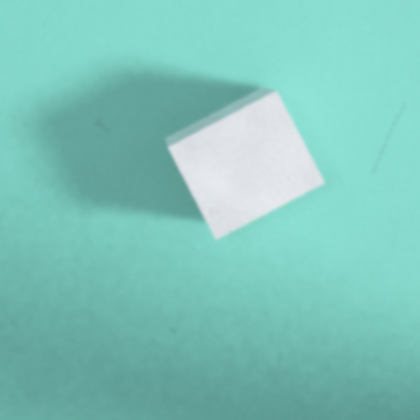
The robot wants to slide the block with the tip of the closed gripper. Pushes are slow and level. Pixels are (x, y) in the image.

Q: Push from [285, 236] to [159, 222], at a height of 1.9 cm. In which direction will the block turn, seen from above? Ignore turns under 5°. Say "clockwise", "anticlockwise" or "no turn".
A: clockwise
